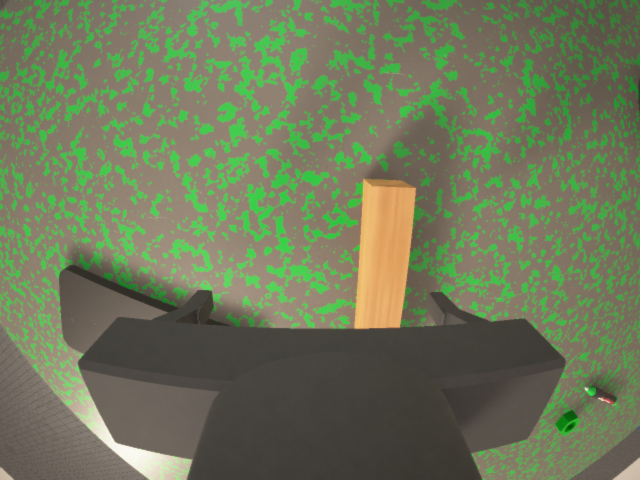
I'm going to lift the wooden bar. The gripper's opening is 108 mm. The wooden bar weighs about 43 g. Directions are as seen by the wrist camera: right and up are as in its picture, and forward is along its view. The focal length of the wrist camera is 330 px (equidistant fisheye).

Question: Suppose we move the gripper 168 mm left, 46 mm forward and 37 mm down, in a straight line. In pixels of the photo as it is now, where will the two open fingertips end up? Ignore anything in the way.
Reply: (51, 320) and (158, 336)

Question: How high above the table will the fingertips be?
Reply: 2 mm

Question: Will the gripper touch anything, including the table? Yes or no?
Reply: Yes

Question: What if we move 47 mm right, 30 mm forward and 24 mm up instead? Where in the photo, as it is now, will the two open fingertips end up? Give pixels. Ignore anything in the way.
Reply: (308, 249) and (481, 250)

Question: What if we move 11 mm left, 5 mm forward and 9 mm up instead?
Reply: (195, 279) and (404, 282)

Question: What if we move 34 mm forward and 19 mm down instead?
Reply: (232, 320) and (408, 321)

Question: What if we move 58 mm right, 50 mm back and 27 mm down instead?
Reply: (332, 399) and (571, 368)
